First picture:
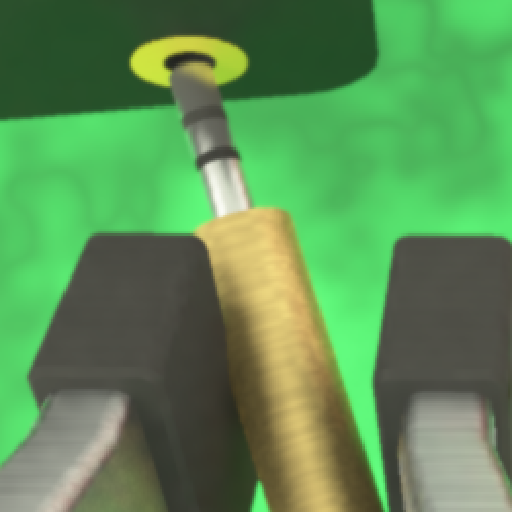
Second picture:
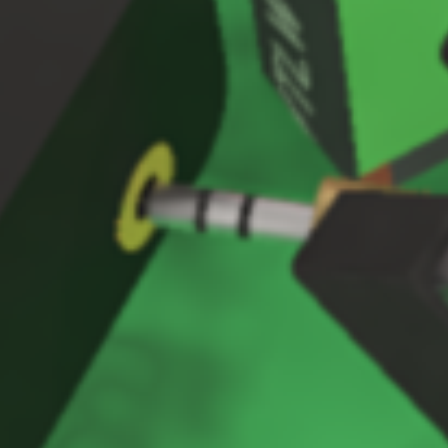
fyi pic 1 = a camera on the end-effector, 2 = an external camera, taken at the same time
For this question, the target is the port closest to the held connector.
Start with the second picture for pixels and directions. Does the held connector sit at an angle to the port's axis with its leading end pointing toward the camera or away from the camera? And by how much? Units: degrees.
toward, 6°
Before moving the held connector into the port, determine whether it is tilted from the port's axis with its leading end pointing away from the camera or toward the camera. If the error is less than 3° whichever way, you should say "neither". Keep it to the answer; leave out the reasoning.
toward
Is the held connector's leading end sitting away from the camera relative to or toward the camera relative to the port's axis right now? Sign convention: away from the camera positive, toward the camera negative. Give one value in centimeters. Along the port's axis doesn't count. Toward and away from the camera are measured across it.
0.01
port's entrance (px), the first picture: (189, 62)
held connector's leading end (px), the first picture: (188, 68)
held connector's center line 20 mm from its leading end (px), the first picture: (262, 302)
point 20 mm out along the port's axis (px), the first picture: (211, 306)
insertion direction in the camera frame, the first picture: [-0.13, -0.98, 0.16]
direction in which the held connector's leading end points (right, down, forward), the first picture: [-0.32, -0.94, 0.13]
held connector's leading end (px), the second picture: (149, 201)
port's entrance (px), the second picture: (145, 197)
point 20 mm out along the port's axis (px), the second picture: (375, 277)
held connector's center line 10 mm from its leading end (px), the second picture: (271, 220)
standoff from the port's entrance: 0.04 cm
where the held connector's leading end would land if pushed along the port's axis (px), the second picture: (145, 200)
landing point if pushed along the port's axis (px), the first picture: (188, 64)
